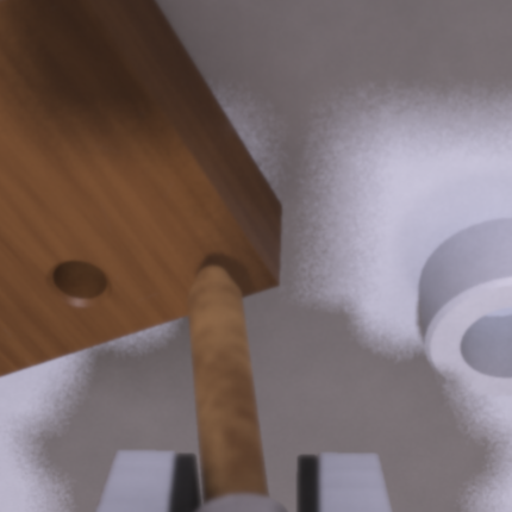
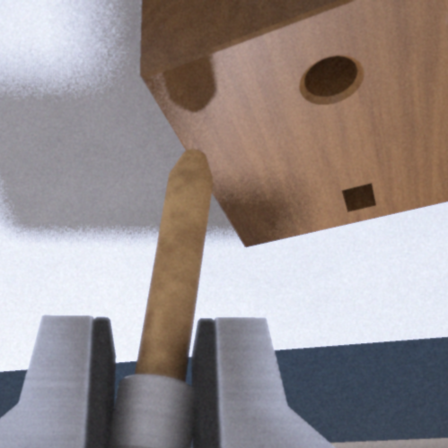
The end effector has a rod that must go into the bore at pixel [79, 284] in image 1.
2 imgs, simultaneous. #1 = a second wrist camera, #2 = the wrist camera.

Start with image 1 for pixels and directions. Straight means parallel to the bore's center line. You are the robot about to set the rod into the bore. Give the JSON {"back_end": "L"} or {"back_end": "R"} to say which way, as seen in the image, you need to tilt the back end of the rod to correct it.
{"back_end": "L"}
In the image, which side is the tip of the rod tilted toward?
Left
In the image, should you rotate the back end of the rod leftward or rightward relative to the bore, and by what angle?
Leftward, 7°
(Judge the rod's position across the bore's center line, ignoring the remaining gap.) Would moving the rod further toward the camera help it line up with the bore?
No
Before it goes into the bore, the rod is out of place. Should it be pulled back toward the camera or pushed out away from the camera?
Pushed out
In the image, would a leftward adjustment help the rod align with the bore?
Yes
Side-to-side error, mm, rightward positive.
19.8 mm
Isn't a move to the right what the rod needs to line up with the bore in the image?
No
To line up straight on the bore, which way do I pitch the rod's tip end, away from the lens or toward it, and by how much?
Toward the lens, 3°
